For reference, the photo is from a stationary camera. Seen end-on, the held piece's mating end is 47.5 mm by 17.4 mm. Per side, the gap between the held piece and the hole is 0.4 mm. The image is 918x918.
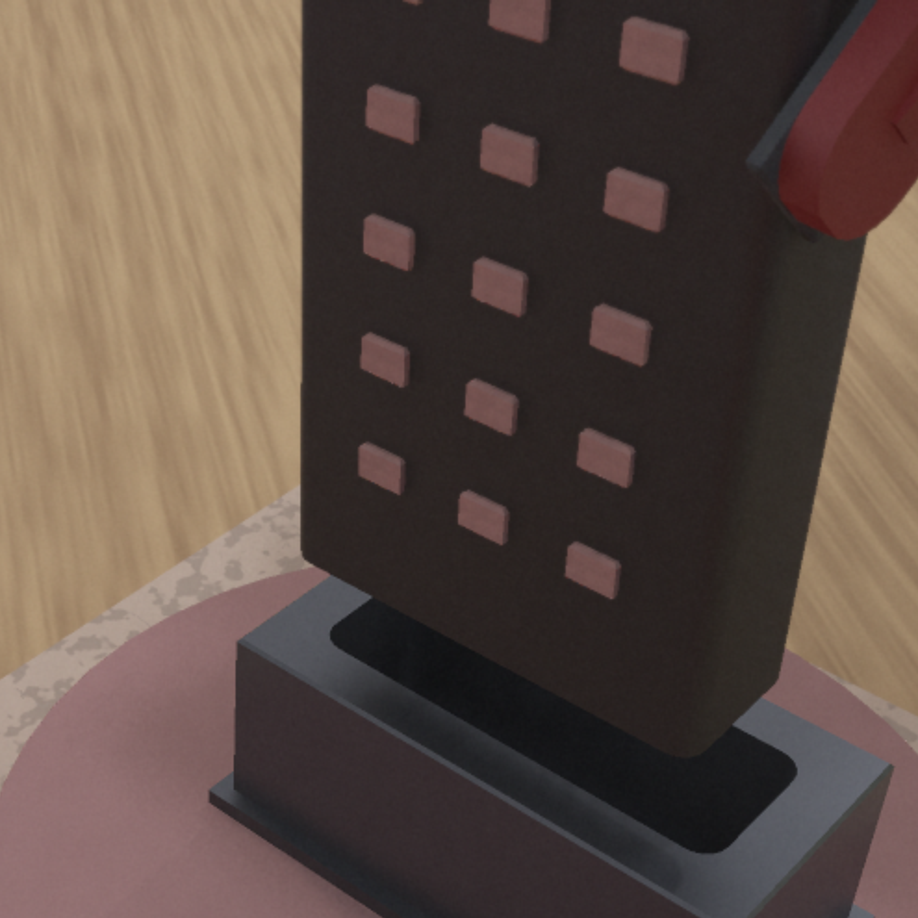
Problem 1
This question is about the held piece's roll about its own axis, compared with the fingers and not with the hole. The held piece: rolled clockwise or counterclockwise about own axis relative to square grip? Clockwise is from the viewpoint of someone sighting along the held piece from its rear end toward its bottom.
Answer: Counterclockwise
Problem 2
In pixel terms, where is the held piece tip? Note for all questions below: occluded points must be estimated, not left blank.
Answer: [528, 614]
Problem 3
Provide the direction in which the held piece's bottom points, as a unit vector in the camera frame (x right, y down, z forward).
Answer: [0.03, 0.79, 0.61]
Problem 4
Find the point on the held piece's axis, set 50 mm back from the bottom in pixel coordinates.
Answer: [572, 151]
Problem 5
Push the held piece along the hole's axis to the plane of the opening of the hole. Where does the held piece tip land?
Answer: [516, 702]
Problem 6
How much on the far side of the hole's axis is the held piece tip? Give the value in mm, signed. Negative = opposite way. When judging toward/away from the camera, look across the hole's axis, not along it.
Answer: -1.5
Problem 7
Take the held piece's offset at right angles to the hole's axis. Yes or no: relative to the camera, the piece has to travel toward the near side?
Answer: No
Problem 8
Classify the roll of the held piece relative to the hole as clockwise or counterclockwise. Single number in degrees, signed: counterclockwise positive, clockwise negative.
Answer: 0
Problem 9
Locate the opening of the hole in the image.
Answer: [554, 698]
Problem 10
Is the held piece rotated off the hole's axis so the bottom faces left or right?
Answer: Right
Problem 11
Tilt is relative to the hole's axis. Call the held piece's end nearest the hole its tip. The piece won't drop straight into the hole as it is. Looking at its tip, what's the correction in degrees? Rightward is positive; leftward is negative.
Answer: -2°
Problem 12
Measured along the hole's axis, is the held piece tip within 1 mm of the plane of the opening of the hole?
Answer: No
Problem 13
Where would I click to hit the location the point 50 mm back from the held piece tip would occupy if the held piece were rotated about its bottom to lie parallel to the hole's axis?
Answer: [593, 150]
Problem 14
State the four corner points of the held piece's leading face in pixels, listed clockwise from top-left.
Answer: [300, 558], [397, 490], [777, 675], [685, 763]
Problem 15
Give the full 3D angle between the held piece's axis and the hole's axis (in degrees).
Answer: 2°
